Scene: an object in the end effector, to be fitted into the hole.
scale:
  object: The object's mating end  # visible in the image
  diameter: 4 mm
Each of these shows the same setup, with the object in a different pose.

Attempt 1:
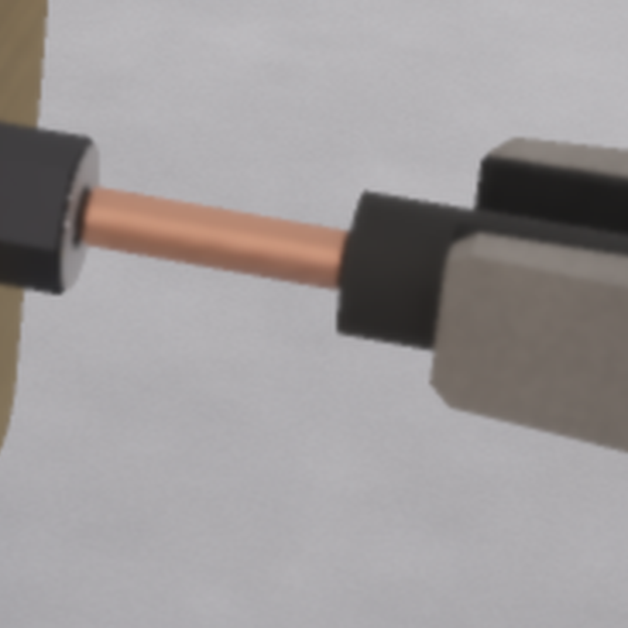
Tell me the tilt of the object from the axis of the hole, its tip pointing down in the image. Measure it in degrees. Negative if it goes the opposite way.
0
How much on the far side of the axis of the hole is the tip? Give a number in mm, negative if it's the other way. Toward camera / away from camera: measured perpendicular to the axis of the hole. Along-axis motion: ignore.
-0.1
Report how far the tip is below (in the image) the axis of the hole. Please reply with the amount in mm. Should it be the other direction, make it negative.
-0.2
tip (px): (83,214)
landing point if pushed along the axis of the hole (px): (80,214)

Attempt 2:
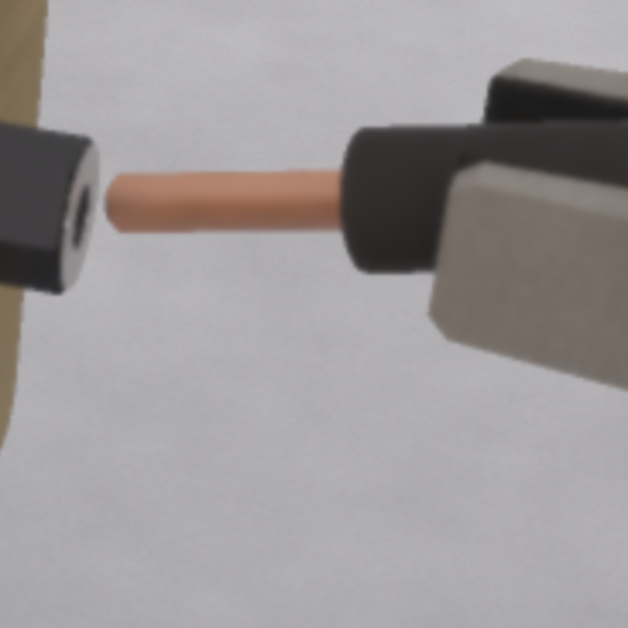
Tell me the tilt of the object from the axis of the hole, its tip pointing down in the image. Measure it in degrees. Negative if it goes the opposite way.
10
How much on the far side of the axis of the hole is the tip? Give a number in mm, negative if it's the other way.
2.9
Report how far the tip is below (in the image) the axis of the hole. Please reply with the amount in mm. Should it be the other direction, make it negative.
-1.3
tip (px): (113,203)
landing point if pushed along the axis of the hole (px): (91,199)

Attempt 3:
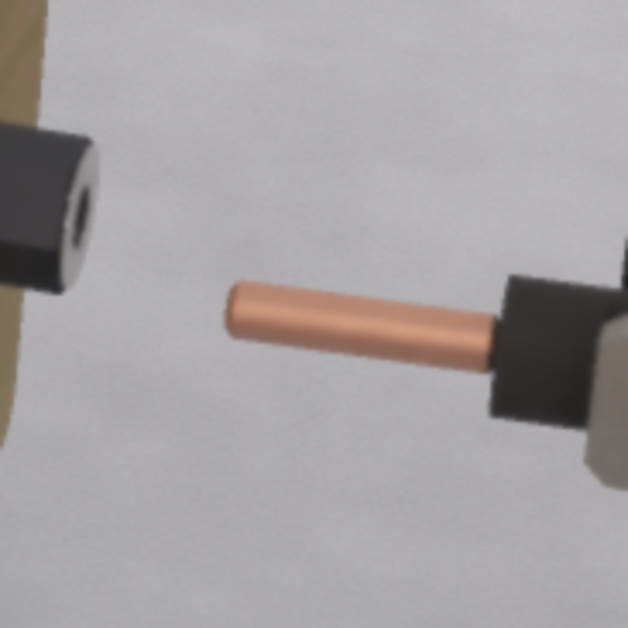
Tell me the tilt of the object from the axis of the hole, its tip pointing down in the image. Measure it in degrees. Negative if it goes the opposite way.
3
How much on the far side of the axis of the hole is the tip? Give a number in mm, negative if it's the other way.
4.7
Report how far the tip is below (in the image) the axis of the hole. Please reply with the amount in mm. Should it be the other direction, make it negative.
4.2
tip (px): (228,308)
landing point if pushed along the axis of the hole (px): (81,281)

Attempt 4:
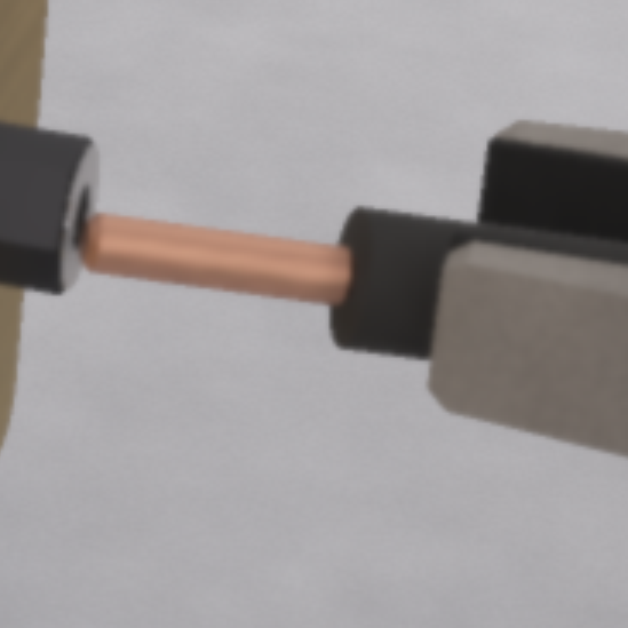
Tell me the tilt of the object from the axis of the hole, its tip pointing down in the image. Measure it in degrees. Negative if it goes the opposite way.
2
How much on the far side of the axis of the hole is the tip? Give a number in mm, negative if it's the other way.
-2.9
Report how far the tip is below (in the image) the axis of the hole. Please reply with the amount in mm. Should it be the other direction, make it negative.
1.5
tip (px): (84,241)
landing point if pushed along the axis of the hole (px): (68,238)

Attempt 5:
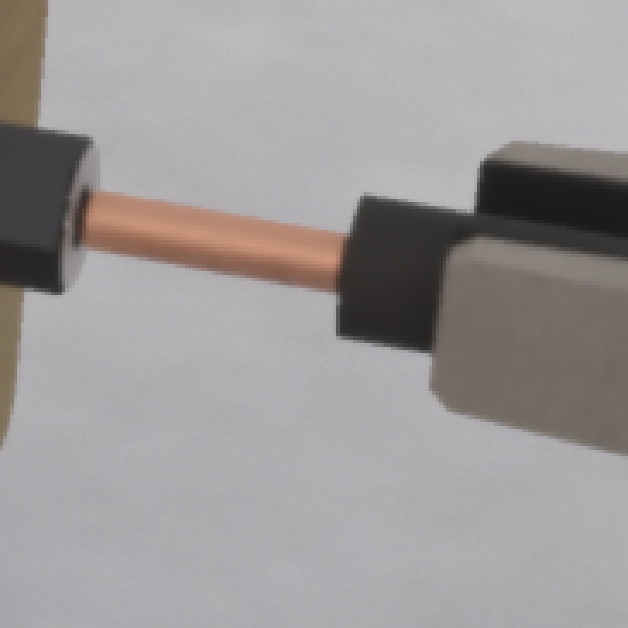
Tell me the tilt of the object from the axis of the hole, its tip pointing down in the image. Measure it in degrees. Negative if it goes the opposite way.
0
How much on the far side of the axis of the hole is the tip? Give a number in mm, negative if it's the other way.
0.0
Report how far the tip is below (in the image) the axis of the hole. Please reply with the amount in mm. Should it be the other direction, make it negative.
0.0
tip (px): (82,217)
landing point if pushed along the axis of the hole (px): (80,217)

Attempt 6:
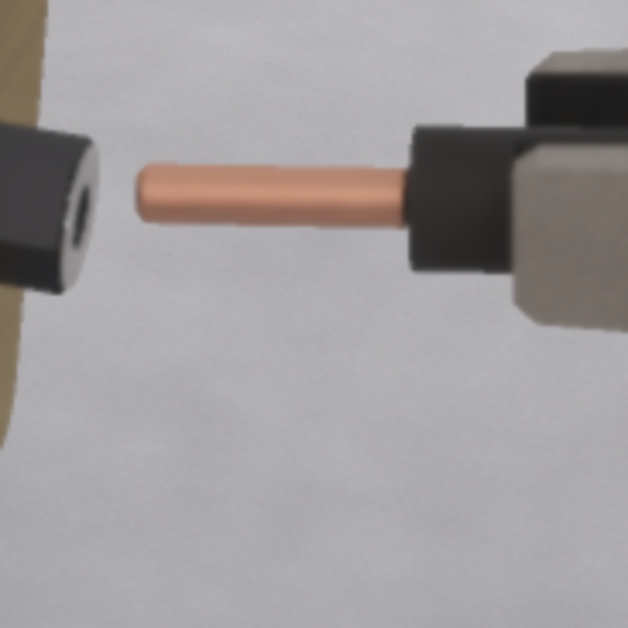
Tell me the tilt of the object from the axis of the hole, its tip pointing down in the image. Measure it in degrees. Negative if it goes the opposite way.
9
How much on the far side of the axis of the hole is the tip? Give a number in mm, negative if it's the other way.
-0.4
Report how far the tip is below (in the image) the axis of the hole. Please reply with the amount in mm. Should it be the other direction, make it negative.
-2.2
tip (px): (138,193)
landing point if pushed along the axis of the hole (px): (85,184)

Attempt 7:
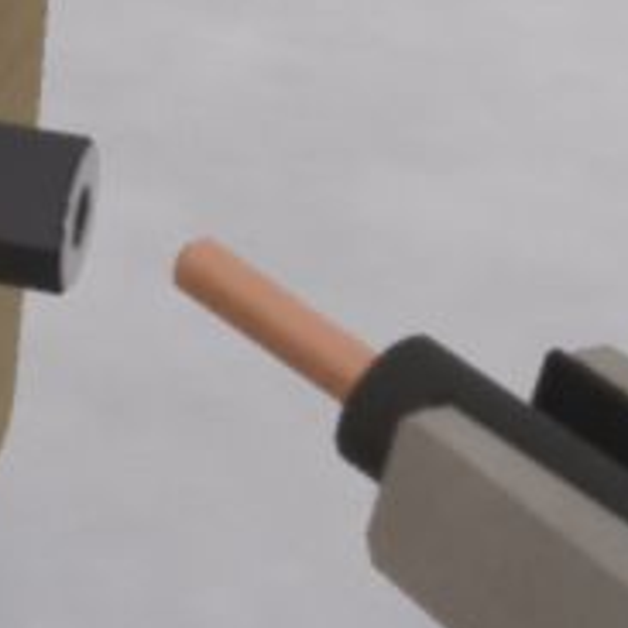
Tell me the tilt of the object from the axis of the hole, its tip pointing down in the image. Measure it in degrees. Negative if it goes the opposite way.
-21
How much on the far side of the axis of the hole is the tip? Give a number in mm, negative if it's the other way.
0.8
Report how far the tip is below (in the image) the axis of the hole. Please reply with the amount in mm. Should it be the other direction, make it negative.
1.5
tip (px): (188,259)
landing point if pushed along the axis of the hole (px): (78,239)
